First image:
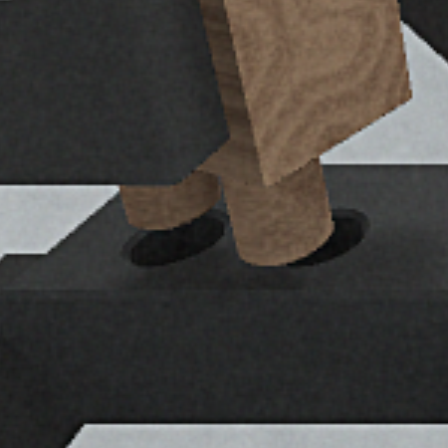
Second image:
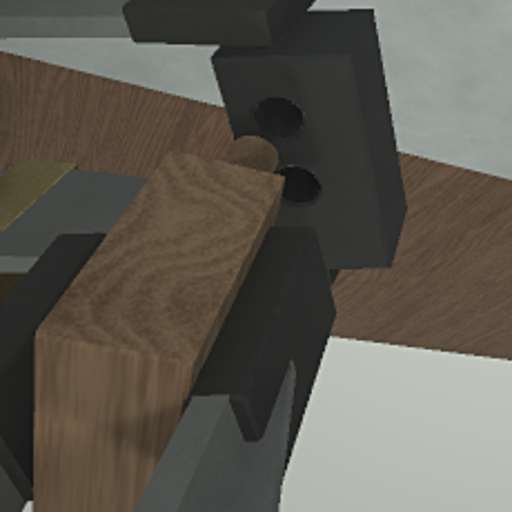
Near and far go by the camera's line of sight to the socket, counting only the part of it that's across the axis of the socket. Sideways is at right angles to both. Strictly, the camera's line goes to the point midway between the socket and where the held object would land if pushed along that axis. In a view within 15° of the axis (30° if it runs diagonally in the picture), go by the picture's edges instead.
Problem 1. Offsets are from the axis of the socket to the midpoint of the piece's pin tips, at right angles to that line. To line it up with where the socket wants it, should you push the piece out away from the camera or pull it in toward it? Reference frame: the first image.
Push out

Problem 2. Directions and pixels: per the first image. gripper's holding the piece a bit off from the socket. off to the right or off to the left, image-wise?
to the left

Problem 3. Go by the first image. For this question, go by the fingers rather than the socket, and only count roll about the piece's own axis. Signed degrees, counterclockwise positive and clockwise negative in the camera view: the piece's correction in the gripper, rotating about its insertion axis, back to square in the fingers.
21°

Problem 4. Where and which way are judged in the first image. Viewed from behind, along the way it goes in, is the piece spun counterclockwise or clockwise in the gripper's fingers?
clockwise

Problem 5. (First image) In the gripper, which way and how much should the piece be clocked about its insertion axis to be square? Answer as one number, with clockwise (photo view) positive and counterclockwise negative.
-21°

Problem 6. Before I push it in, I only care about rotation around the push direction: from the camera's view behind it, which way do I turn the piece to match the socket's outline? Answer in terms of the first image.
Counterclockwise

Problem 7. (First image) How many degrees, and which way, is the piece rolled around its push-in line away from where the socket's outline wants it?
21° clockwise.

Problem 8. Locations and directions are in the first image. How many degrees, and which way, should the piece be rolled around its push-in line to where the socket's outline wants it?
21° counterclockwise.
